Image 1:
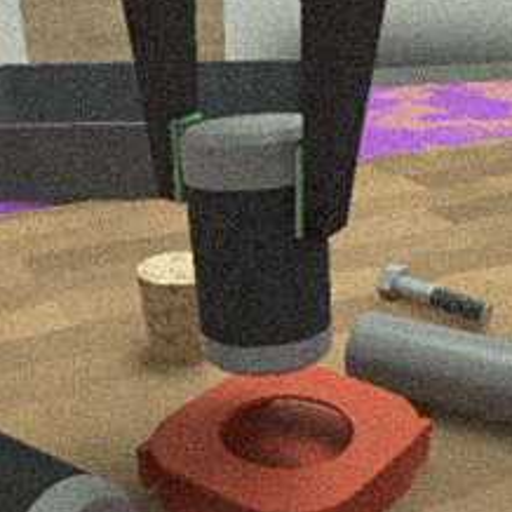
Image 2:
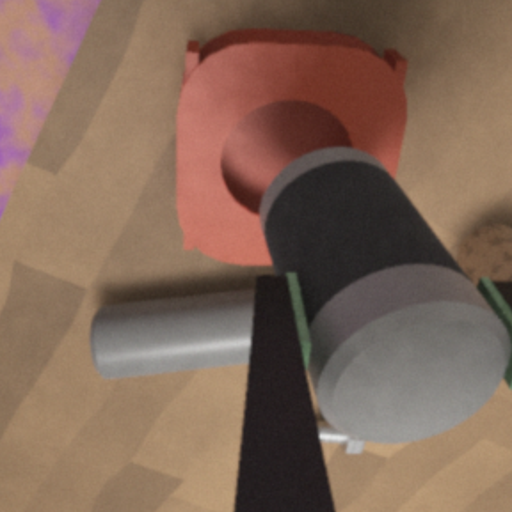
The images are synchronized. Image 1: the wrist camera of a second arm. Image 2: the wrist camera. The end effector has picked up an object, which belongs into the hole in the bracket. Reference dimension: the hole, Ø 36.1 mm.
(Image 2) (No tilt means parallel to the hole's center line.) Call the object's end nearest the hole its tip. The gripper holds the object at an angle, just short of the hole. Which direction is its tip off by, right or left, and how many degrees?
Left, 5 degrees

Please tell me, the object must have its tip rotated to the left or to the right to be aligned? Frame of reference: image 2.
To the right.

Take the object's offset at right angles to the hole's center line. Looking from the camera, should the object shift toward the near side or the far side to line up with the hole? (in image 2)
Near side

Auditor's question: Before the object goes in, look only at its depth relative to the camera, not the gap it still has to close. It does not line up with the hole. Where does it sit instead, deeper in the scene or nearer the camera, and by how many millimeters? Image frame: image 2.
Deeper in the scene, 4 mm

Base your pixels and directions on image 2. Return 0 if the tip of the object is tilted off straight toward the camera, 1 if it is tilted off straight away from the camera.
0

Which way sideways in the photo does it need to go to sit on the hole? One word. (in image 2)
left

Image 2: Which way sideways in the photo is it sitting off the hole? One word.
right
